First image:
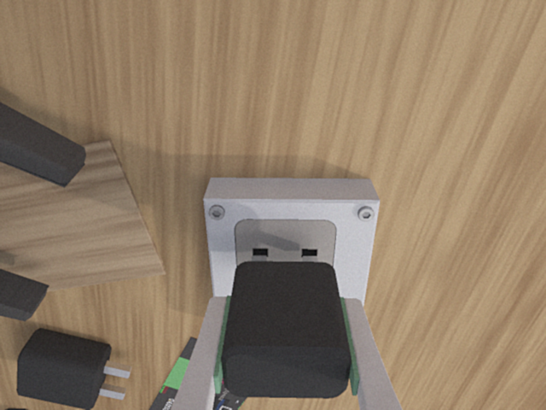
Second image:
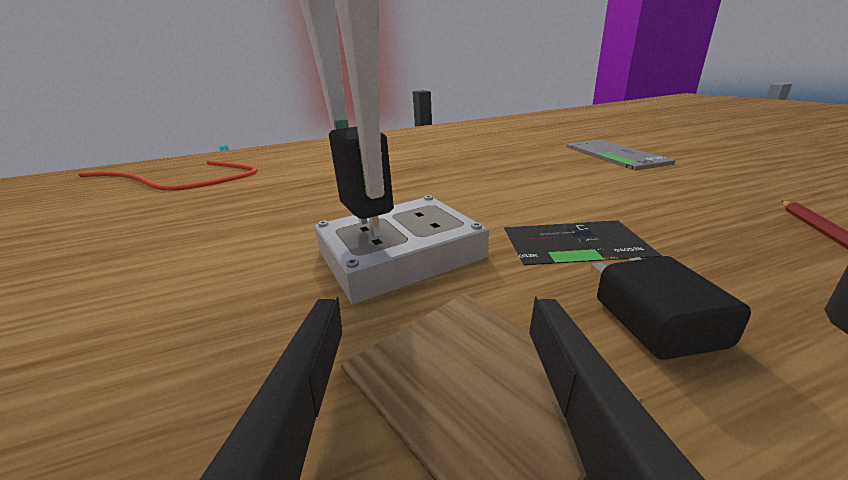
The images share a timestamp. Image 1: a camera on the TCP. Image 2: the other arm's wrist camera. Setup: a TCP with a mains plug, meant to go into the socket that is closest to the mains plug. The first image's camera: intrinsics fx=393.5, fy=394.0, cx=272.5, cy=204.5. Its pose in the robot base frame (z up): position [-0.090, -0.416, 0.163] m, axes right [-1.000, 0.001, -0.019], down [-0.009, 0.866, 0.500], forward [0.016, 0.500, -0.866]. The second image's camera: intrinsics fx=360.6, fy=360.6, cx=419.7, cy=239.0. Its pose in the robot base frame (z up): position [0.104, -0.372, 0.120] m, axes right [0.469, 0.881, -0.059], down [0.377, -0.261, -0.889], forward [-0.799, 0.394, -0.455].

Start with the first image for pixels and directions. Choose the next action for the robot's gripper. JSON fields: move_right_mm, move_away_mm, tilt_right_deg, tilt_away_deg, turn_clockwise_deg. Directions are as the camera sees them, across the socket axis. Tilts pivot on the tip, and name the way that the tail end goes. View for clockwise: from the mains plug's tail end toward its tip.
{"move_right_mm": 0.2, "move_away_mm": 0.3, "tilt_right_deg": 0, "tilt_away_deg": 0, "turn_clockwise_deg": 0}

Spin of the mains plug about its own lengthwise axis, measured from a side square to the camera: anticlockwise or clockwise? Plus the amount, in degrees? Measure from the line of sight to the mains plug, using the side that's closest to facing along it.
Clockwise, 1 degree
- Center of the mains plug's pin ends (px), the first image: (284, 258)
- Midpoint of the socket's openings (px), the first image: (284, 252)
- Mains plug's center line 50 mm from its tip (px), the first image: (285, 353)
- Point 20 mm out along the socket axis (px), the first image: (285, 283)
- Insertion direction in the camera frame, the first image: [0.02, -0.50, 0.87]
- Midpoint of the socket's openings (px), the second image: (370, 235)
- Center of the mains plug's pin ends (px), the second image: (369, 228)
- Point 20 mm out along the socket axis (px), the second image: (366, 205)
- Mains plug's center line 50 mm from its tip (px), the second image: (358, 148)
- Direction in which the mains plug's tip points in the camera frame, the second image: [0.06, 0.89, 0.45]
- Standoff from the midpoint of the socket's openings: 4.7 mm
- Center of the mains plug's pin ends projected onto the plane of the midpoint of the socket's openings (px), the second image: (370, 235)
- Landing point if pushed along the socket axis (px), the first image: (284, 252)

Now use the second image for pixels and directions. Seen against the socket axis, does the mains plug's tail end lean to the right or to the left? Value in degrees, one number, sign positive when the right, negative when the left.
0
